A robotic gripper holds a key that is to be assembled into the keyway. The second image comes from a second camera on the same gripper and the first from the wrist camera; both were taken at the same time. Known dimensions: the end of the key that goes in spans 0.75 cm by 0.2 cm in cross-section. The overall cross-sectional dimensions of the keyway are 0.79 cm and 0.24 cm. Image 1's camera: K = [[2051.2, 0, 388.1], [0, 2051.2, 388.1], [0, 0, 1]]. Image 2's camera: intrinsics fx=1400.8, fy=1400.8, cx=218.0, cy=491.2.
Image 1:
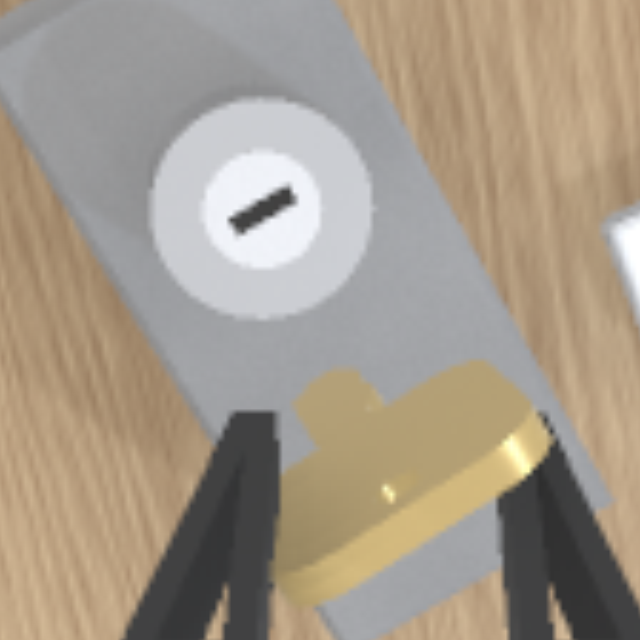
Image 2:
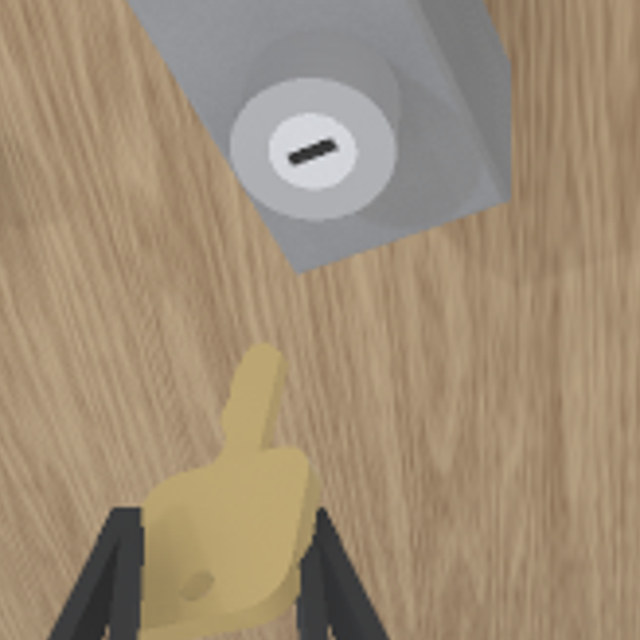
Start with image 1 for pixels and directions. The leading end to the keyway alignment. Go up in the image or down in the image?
Up

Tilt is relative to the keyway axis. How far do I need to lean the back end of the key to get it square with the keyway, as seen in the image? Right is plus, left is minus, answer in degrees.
-3°

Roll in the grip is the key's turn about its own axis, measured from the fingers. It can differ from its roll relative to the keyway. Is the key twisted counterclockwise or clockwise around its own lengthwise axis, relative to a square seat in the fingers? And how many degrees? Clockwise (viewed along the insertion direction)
Counterclockwise, 31 degrees

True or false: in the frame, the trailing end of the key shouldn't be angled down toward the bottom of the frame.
False

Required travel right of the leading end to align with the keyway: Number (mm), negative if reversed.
-1.9
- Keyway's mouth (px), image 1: (262, 210)
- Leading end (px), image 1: (328, 383)
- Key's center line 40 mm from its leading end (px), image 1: (413, 509)
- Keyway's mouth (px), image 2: (312, 152)
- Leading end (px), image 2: (262, 349)
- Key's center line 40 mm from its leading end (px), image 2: (201, 606)
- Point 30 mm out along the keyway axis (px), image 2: (293, 276)
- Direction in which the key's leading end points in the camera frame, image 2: [0.18, -0.75, 0.64]
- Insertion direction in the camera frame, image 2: [0.13, -0.74, 0.66]
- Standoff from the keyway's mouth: 52.8 mm
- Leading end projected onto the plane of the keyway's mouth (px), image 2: (302, 113)
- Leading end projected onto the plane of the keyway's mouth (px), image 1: (279, 266)

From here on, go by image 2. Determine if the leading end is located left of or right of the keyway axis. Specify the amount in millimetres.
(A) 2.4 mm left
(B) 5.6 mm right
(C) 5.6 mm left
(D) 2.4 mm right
A
